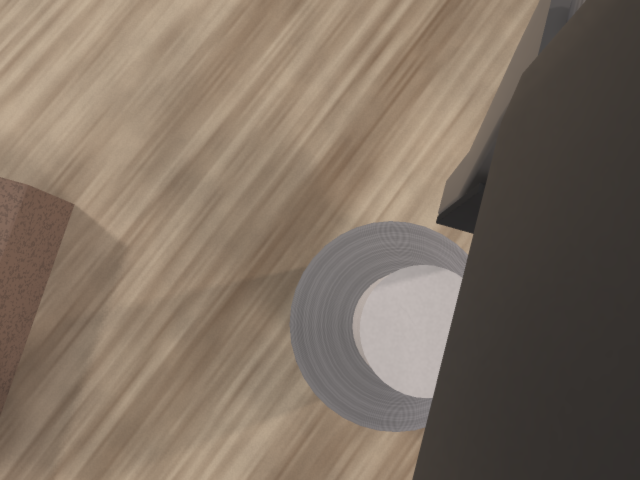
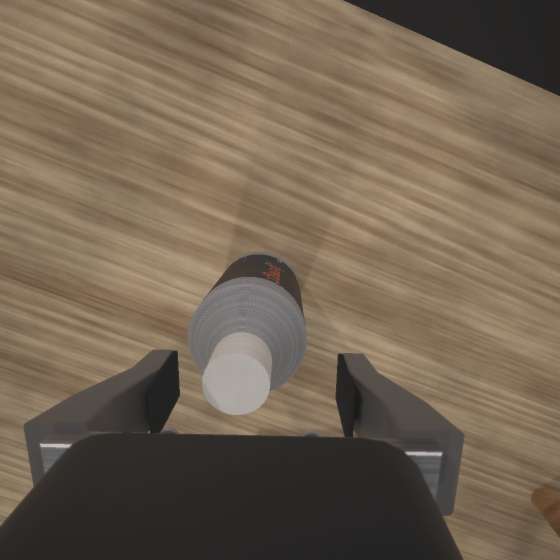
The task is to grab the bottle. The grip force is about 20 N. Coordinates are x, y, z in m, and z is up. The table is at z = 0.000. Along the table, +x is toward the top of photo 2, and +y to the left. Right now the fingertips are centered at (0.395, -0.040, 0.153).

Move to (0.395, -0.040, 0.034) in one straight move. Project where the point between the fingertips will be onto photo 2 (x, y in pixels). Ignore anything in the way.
(270, 294)

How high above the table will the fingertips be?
0.034 m

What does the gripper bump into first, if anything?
The bottle
